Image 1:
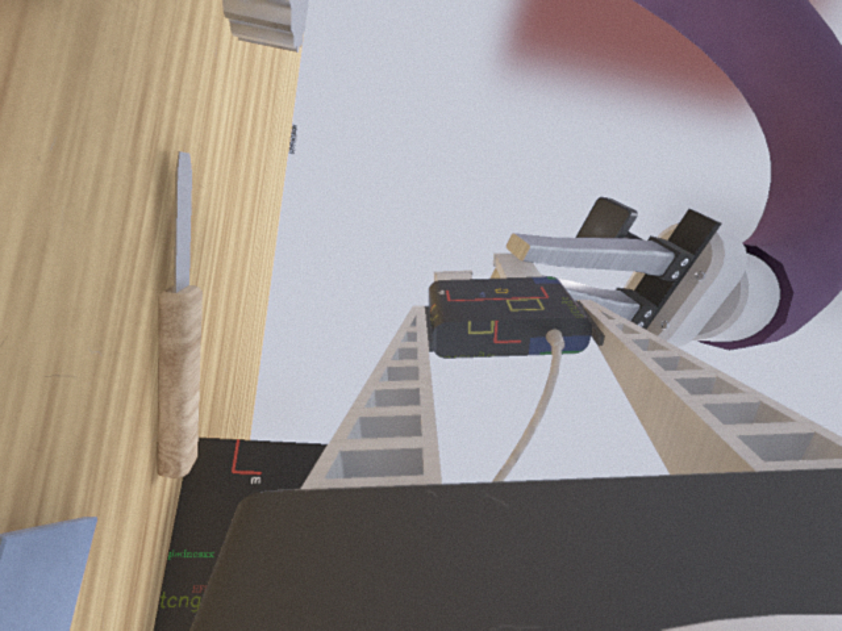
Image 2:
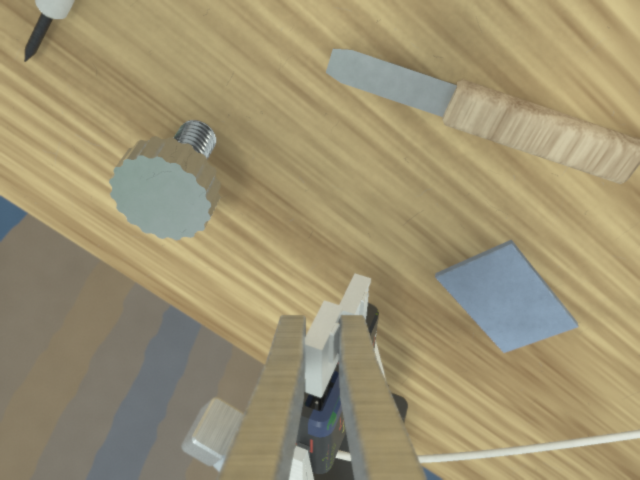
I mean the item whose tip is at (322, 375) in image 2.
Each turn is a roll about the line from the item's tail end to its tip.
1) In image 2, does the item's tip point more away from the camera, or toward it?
Away

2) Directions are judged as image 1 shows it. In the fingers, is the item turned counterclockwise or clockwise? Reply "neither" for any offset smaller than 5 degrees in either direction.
Counterclockwise
